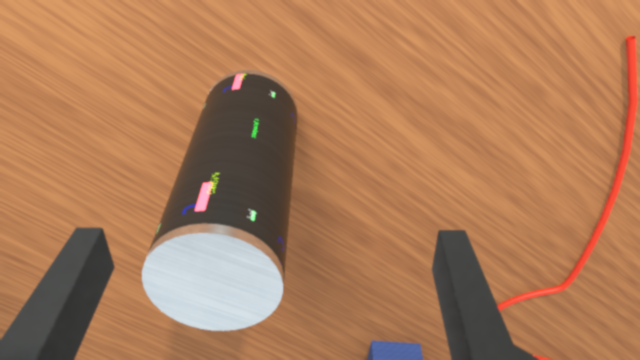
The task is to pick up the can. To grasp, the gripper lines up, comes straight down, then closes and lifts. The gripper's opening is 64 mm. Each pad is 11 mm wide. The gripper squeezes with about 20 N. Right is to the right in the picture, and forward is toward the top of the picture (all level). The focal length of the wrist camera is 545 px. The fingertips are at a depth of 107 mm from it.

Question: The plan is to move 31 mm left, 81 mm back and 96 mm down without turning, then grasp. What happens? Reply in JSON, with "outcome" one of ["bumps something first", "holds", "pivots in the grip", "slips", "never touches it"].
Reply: {"outcome": "holds"}

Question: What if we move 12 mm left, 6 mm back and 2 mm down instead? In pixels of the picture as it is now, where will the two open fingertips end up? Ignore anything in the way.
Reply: (59, 263) and (370, 265)

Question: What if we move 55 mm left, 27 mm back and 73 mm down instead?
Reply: (33, 156) and (223, 158)

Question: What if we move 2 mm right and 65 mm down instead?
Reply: (188, 94) and (406, 96)
